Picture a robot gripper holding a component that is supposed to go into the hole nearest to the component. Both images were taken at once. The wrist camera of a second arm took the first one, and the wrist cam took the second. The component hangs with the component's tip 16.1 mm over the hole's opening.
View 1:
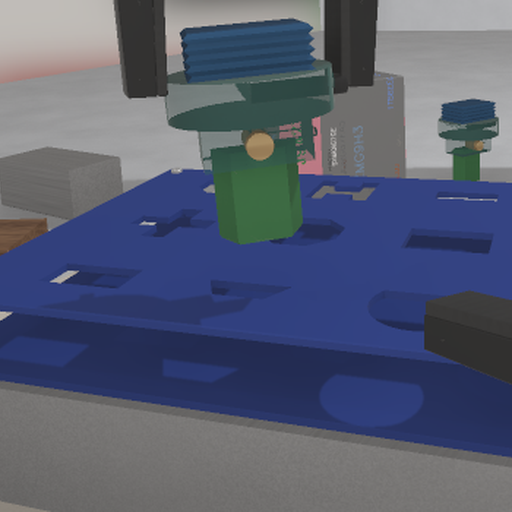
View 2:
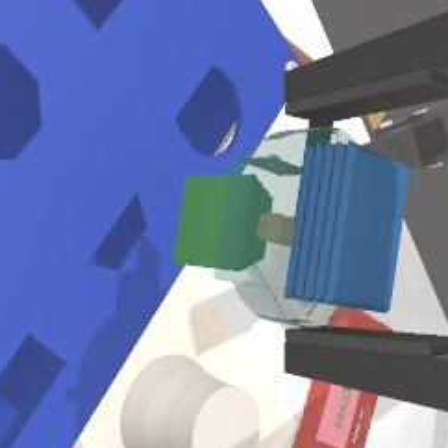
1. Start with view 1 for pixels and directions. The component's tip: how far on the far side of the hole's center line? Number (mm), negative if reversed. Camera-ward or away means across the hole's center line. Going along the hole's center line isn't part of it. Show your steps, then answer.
View 1: leading end at (264,236), hole at (244,289)
View 2: leading end at (189,222), hole at (123,237)
Let g be the gap along the axis, d the offset away from view 1's camera, and s the offset to the right in view 1
s ≈ 5.7 mm
In view 1 it looks 12.1 mm out along the axis: 0.92 g + 0.4 d - 0.01 s = 12.1
In view 2 it looks 15.6 mm out along the axis: 0.57 g - 0.8 d + 0.21 s = 15.6
Solving: g = 16.1 mm, d = -6.6 mm
Answer: -6.6
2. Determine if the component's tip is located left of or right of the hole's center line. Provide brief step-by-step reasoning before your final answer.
Leading end at (264,236), hole at (244,289)
Gap along the axis ≈ 16.1 mm
Pushed straight in, it lands at (267,298)
Its miss has a component of 23.0 px right
Scale that way ≈ 4.05 px/mm
Offset = 23.0 / 4.05 = 5.7 mm
Answer: right
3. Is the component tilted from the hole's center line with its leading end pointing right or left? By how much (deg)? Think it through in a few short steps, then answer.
Leading end at (264,236)
50 mm back along its center line: (243,28)
If it were straight, that would be at (251,28)
The difference has a component of 8.3 px left
At about 4.4 px/mm, that's 8.3 / 4.4 = 1.9 mm
Its back end leans asin(1.9 / 50) = 2° that way, so its leading end points right
Answer: right, 2°
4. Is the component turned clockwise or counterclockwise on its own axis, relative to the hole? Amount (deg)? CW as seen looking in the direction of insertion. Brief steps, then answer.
Across its leading end, its midline runs from (225,242) to (302,230)
Matched to the hole, that would run from (228,234) to (300,237)
So it's rolled about 30° counterclockwise
Answer: counterclockwise, 30°
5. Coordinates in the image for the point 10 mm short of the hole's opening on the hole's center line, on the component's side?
(241,252)
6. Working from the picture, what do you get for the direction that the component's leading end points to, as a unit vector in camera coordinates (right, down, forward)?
[0.07, 0.98, 0.20]
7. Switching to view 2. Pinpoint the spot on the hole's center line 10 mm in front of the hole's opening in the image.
(147,238)
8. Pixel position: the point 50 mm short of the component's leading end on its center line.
(370,231)
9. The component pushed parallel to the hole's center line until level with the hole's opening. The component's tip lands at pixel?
(148,222)
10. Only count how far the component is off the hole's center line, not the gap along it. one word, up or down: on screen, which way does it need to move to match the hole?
down
